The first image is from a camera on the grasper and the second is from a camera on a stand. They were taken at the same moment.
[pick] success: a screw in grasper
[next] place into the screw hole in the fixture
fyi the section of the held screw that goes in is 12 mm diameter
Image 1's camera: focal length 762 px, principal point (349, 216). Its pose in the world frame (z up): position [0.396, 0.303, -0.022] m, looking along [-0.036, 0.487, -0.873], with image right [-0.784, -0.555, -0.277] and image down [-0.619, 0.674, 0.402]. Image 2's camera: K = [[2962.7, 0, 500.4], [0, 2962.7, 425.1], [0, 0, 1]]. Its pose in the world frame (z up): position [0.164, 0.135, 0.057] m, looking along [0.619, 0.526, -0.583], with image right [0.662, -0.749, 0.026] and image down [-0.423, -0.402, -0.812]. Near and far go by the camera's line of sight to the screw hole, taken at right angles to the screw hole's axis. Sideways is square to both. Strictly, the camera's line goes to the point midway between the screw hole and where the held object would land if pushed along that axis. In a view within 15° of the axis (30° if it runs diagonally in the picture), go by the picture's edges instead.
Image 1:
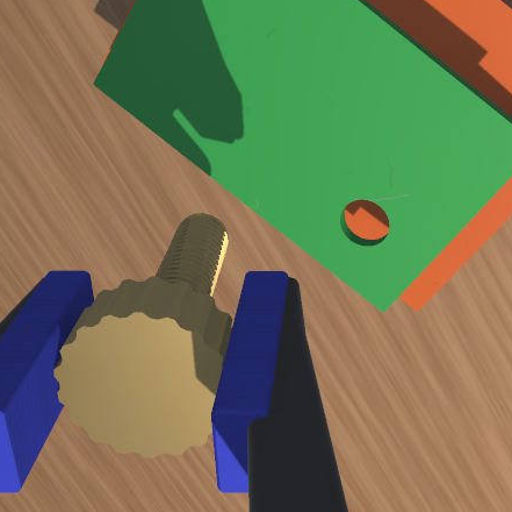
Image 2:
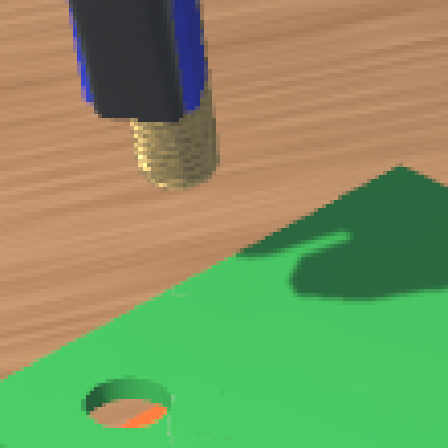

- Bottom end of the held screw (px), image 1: (203, 235)
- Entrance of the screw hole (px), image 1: (364, 223)
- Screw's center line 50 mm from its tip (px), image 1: (152, 368)
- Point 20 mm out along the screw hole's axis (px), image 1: (340, 261)
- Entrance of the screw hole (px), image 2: (127, 402)
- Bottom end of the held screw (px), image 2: (178, 162)
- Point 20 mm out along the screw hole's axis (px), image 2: (120, 281)
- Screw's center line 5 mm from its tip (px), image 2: (175, 138)
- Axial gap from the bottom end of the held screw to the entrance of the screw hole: 19.5 mm
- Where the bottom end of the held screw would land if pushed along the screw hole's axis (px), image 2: (183, 276)
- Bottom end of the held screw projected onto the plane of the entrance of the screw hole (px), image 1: (237, 202)
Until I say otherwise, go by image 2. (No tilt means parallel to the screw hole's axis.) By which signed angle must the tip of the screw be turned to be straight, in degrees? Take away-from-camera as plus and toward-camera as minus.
-16°
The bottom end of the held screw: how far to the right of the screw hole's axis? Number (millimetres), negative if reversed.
8.8
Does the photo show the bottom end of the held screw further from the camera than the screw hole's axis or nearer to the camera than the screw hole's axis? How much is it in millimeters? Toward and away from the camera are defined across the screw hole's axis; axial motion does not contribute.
Further, 31.5 mm
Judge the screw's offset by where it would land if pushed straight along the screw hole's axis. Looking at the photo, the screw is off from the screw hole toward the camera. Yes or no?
No
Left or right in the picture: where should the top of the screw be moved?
Right
